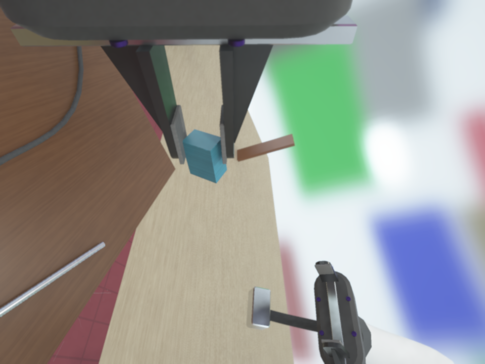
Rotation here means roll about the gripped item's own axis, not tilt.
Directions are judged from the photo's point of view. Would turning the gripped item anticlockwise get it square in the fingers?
yes

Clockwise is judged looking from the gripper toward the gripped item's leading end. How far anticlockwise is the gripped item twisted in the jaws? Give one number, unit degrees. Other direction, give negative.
-28

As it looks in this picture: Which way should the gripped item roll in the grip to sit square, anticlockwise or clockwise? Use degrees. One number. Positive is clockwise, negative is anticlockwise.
-28
